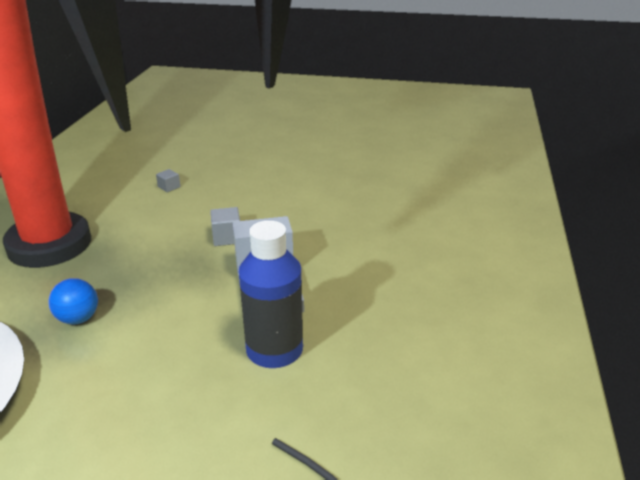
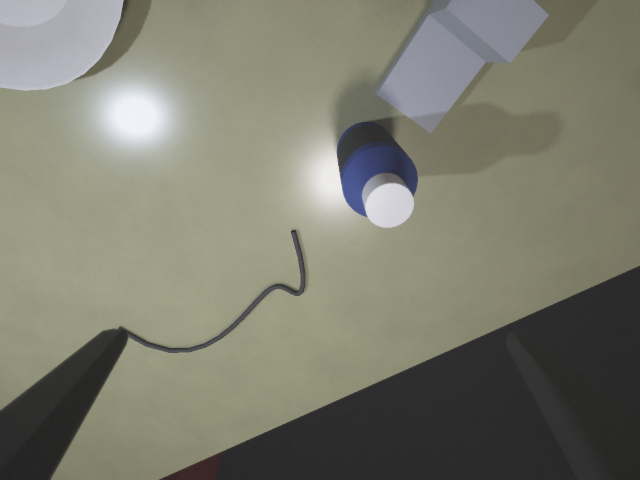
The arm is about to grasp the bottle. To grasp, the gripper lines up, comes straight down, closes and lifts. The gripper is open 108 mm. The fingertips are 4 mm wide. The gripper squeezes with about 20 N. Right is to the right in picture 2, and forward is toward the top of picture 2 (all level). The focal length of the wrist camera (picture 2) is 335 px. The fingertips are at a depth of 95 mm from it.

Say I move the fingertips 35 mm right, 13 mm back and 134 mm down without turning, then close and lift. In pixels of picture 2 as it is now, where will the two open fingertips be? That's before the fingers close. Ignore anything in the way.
(289, 198) and (455, 200)

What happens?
It's held firmly, and lifts cleanly.

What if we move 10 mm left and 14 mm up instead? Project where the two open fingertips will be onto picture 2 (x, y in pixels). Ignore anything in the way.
(58, 375) and (496, 379)

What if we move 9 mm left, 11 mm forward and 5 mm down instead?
(94, 291) and (477, 294)

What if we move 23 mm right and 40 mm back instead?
(227, 420) and (542, 422)
